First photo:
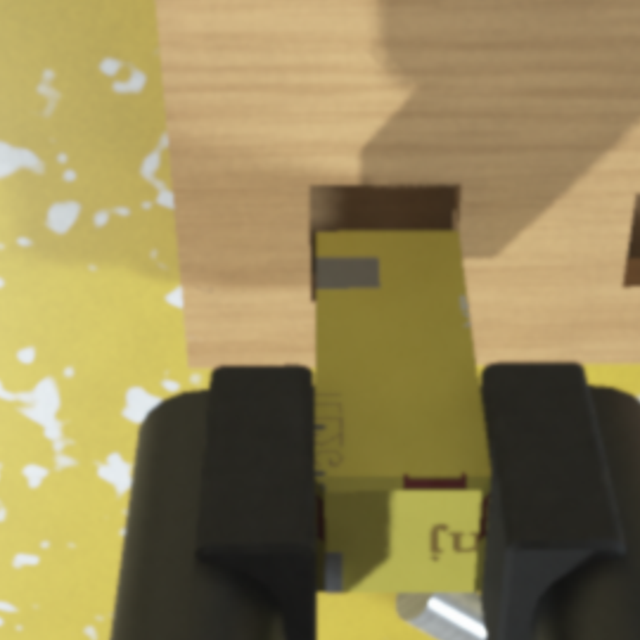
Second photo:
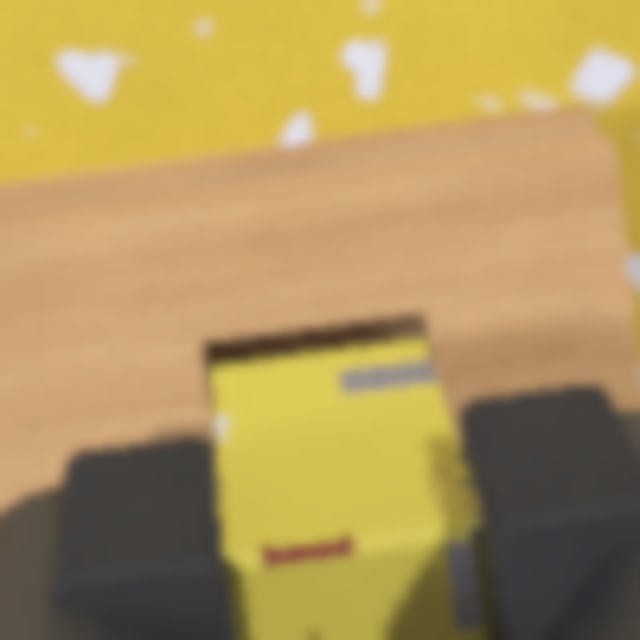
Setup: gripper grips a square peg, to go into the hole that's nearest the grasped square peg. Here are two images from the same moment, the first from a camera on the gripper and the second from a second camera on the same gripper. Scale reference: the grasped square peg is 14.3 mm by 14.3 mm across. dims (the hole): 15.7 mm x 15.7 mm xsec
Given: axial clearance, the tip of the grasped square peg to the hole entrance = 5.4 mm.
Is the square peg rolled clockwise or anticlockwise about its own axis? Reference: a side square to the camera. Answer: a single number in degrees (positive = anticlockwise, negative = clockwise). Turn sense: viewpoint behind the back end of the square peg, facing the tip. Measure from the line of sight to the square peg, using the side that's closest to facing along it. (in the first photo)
-3.5
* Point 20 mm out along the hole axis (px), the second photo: (345, 538)

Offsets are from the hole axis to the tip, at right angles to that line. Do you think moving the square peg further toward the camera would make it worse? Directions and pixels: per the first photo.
No

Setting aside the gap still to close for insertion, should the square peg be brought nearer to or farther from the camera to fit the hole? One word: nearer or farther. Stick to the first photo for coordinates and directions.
nearer
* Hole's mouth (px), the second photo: (327, 433)
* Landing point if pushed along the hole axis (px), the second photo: (325, 424)
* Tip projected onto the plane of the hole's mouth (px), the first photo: (384, 249)
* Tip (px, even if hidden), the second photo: (330, 450)
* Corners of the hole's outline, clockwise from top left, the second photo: (199, 341), (426, 311), (453, 525), (230, 553)
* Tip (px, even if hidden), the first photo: (386, 281)
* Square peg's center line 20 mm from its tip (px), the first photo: (394, 419)
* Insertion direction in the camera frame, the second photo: [0.02, -0.21, 0.98]
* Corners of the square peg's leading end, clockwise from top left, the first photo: (324, 233), (450, 232), (445, 327), (325, 328)
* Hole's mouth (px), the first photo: (383, 244)
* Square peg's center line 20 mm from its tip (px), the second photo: (351, 561)

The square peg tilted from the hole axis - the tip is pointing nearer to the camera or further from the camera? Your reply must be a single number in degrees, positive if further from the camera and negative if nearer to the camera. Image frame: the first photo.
0.3
